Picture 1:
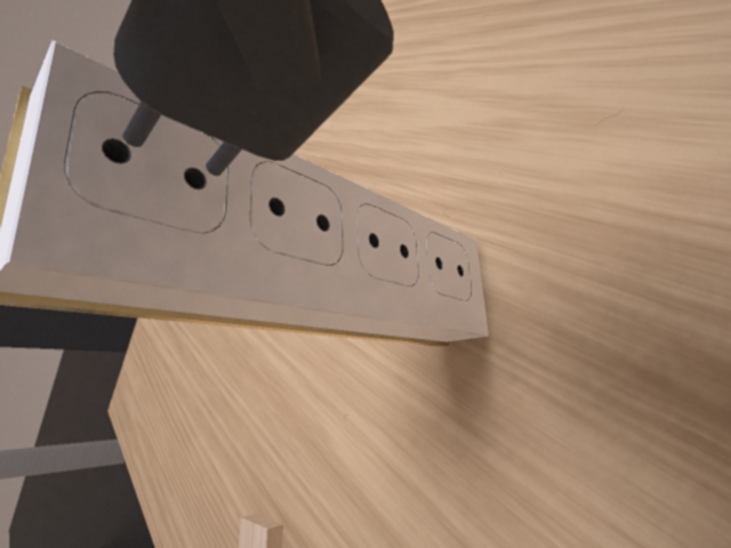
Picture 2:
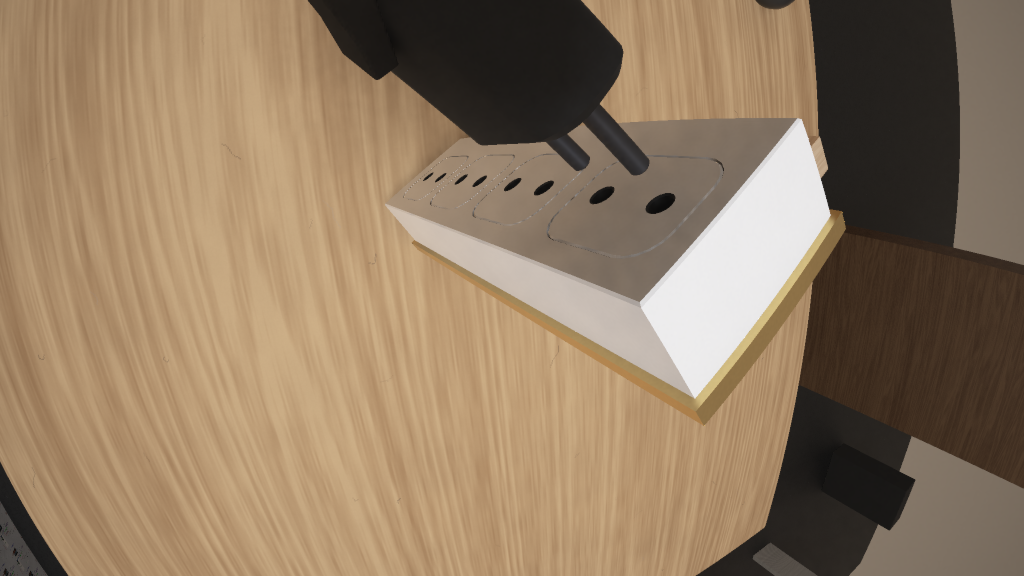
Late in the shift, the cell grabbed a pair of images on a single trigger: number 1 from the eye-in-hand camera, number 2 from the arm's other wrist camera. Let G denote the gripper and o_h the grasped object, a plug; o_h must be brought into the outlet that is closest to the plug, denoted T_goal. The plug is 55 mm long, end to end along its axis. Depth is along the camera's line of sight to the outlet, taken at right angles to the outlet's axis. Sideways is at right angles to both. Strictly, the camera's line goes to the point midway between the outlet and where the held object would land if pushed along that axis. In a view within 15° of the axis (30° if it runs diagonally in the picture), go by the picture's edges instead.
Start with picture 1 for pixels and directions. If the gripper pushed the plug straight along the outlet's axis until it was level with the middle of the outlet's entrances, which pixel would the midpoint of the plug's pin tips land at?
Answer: [161, 169]

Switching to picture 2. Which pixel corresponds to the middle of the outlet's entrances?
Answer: [629, 198]

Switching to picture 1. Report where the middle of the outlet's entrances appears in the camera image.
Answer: [158, 165]

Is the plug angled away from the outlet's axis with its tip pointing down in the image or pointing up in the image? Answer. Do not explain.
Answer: down

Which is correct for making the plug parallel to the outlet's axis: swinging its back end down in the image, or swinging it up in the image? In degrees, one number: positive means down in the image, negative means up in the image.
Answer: 7.1

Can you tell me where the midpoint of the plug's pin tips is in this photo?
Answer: [175, 156]

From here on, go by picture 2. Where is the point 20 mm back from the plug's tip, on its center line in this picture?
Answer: [542, 97]

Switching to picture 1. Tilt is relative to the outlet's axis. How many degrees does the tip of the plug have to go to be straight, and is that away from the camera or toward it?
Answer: 11.0°, away from the camera

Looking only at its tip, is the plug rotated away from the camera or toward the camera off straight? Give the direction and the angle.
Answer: Toward the camera, 11.0°

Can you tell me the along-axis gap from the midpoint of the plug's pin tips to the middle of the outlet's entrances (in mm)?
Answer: 7.8

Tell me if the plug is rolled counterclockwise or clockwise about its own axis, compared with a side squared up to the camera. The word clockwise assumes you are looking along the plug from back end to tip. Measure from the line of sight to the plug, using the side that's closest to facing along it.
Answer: counterclockwise

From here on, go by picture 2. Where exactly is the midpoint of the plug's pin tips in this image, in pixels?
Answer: [610, 166]

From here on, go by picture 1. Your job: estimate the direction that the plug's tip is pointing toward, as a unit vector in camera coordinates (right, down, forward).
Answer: [-0.69, 0.44, 0.58]

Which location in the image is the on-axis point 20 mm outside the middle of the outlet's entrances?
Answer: [195, 129]

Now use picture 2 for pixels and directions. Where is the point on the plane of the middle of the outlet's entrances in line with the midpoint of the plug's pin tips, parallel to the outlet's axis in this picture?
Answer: [628, 196]

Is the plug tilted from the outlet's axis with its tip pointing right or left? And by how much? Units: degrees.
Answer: 11.0° right

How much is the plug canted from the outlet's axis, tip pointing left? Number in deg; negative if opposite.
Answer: -11.0
